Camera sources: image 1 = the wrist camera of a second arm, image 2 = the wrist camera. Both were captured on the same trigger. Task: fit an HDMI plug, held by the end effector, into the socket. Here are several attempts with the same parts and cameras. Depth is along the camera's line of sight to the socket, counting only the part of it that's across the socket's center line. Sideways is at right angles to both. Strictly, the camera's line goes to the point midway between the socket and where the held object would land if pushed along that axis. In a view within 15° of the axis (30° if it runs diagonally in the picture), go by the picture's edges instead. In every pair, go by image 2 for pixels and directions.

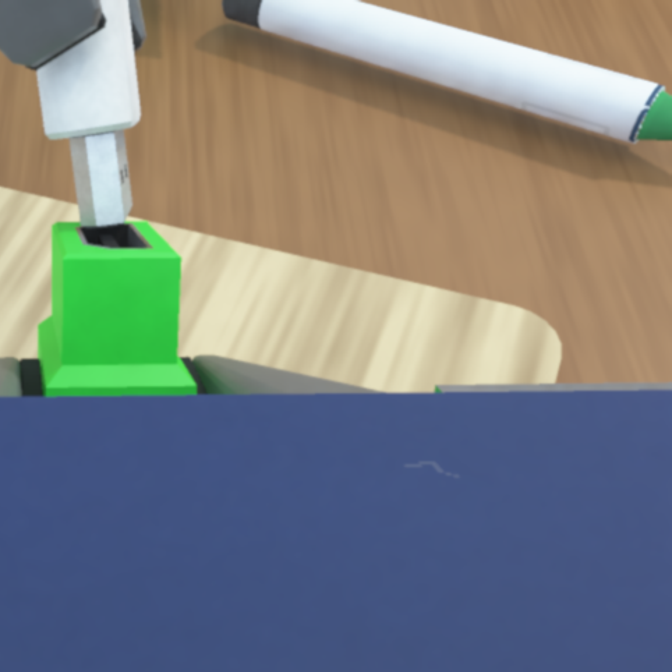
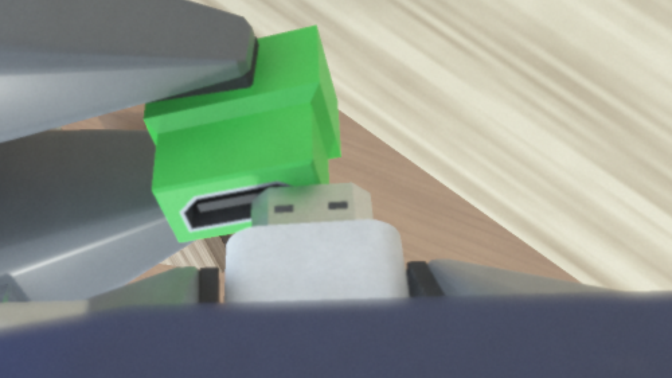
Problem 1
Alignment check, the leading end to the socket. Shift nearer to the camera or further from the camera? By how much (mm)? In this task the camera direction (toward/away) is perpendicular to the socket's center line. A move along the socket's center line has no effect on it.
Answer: 1.5 mm further
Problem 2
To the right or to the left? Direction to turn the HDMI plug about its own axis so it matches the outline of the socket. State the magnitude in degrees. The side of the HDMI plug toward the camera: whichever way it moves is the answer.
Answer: 10° left
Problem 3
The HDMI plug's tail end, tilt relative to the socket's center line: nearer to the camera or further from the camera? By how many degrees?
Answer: 8° nearer
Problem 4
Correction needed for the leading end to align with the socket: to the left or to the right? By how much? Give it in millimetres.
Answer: 8.2 mm left
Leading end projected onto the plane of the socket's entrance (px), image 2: (310, 195)
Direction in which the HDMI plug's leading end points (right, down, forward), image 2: [0.06, -0.69, 0.72]

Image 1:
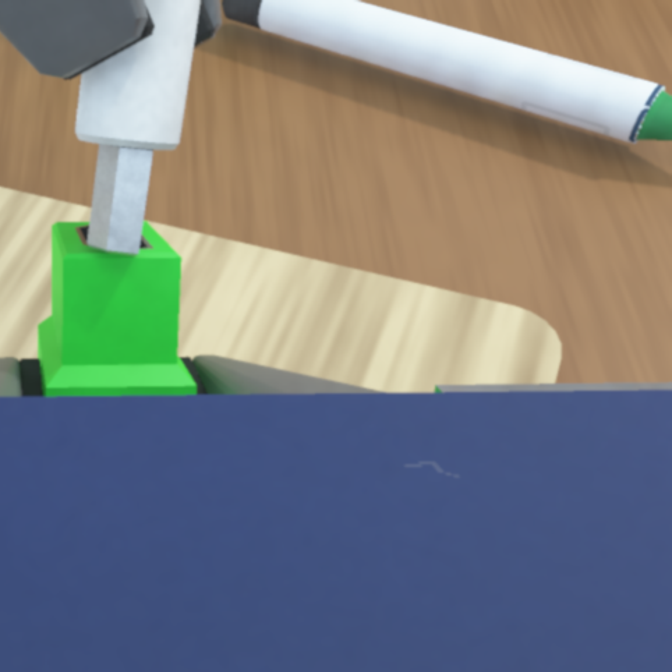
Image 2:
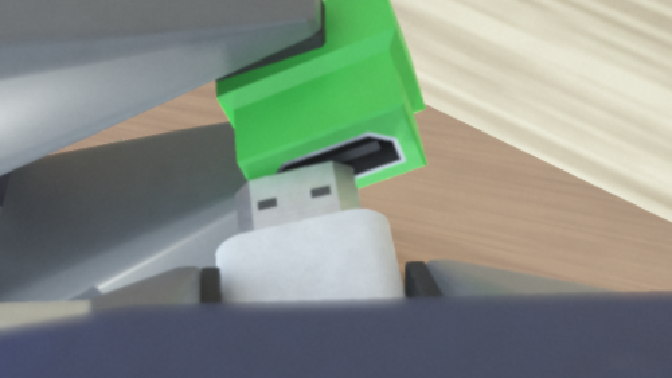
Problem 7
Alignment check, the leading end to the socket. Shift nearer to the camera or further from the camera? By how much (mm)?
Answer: 1.1 mm nearer
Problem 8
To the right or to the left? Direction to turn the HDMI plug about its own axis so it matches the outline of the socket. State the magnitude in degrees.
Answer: 9° left
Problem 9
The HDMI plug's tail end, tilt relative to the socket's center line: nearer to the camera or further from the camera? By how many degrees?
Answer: 6° further
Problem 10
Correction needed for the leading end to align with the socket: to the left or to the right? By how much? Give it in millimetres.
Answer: 4.8 mm right
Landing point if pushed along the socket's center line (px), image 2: (293, 179)
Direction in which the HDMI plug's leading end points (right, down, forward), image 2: [-0.05, -0.81, 0.58]

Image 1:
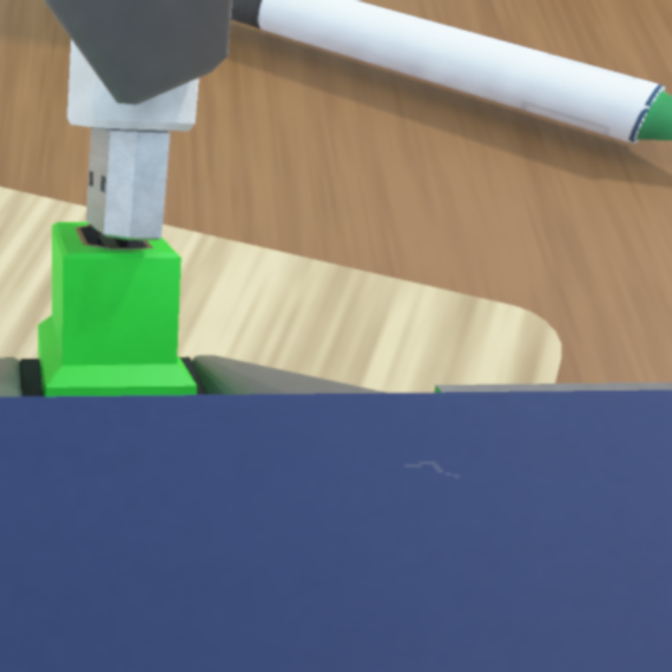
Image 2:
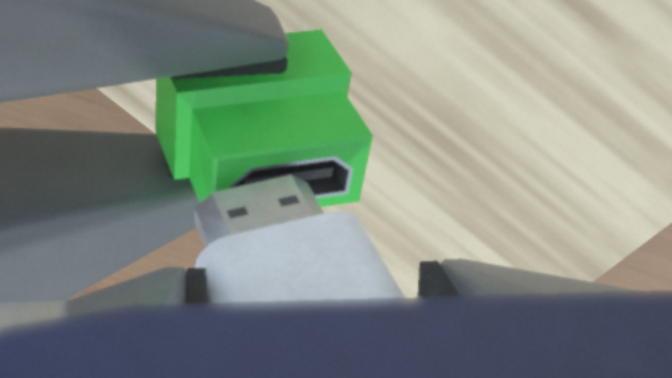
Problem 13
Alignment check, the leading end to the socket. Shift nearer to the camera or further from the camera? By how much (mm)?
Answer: 2.3 mm further
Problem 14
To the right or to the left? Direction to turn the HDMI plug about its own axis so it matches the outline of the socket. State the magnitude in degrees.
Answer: 4° right
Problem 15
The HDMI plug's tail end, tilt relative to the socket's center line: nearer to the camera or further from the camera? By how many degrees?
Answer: 3° further
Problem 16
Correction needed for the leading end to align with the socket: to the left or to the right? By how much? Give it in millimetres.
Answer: 5.1 mm right
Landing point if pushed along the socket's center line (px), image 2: (247, 189)
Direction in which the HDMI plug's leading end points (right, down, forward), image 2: [-0.29, -0.71, 0.64]

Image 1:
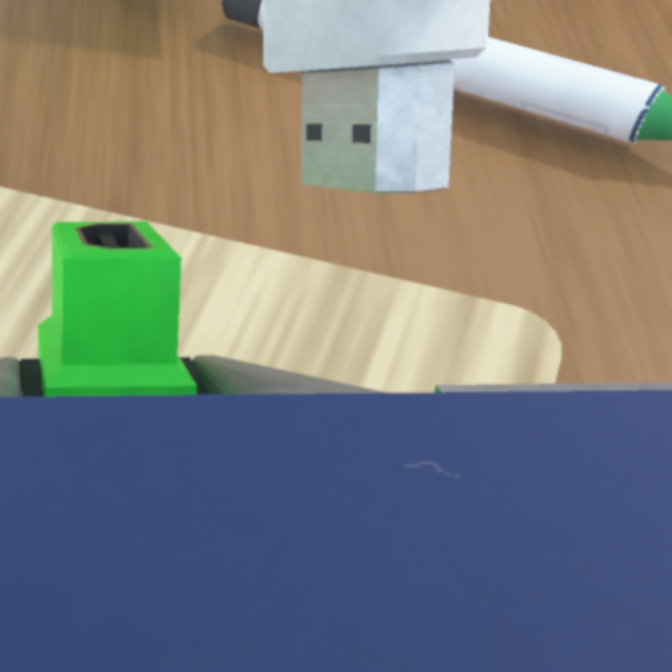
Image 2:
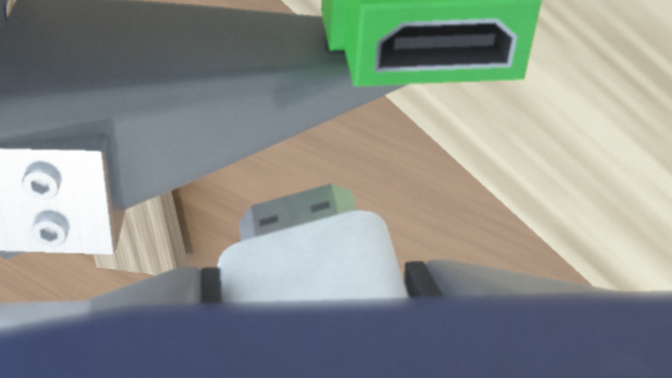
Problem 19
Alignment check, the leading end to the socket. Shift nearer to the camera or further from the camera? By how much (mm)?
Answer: 12.2 mm nearer
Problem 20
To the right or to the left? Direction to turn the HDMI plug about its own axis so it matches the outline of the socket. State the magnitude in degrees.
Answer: 16° right
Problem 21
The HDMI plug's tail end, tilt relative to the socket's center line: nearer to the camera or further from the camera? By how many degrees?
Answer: 3° nearer
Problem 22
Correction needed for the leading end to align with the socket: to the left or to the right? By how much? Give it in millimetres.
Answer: 21.1 mm right
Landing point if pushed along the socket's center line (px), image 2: (291, 176)
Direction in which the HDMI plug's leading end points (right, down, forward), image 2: [-0.02, -0.63, 0.78]

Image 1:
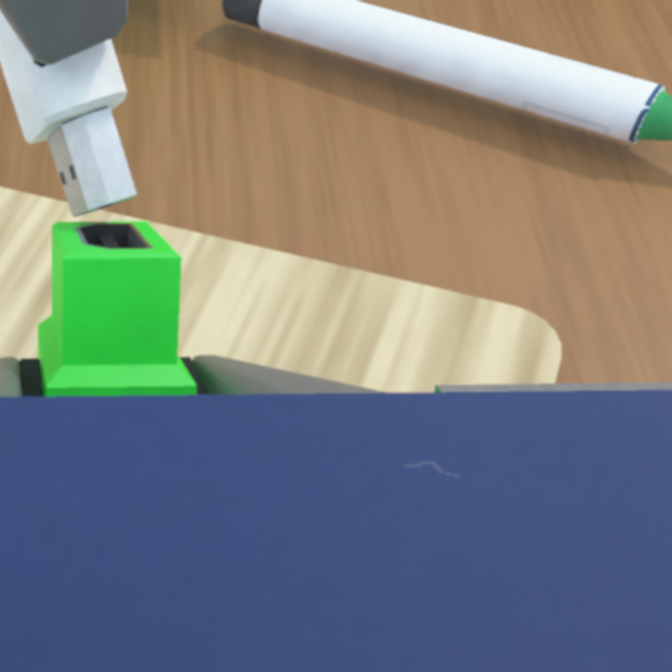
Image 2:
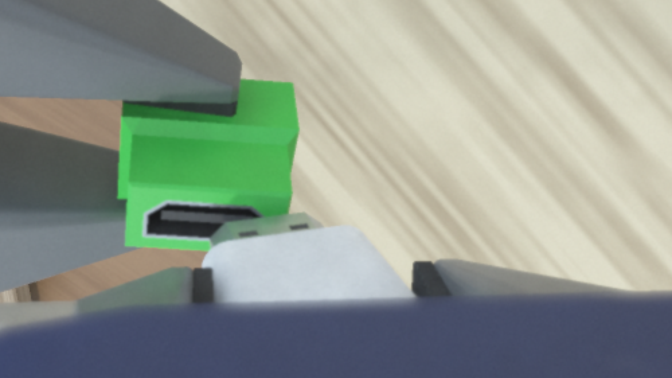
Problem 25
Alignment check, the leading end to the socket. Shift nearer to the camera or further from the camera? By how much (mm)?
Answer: 0.9 mm nearer
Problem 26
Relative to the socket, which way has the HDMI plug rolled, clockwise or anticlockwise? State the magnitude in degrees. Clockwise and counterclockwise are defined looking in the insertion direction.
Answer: 7° anticlockwise
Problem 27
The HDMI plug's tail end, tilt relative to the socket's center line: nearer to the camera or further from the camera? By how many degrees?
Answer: 16° nearer
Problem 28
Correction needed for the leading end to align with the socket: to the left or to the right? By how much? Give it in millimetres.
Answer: 7.1 mm left
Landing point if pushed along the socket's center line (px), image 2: (264, 224)
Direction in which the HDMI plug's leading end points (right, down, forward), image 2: [-0.18, -0.44, 0.88]

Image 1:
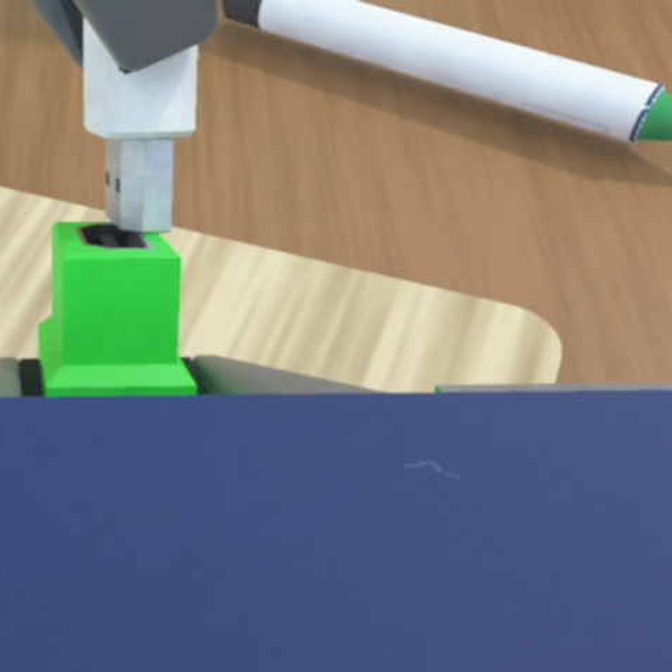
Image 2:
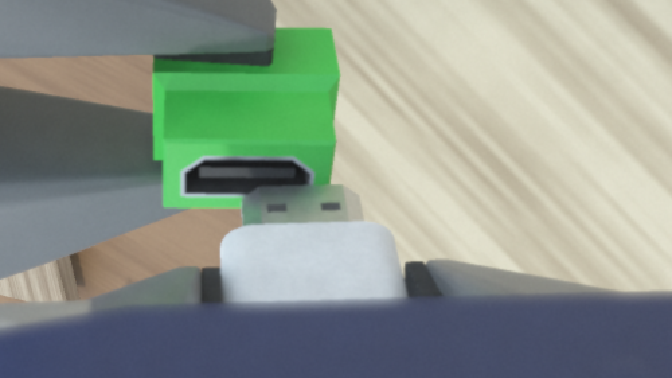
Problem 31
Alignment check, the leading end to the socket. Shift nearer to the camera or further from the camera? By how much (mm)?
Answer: 4.0 mm nearer
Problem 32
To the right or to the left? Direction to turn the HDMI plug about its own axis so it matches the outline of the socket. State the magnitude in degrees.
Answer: 3° right
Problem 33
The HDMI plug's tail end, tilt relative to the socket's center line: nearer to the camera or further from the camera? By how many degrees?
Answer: 1° nearer
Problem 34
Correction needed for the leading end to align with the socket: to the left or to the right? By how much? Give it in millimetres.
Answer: 5.9 mm left
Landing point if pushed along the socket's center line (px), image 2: (299, 197)
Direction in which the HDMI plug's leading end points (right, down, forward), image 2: [0.00, -0.69, 0.72]
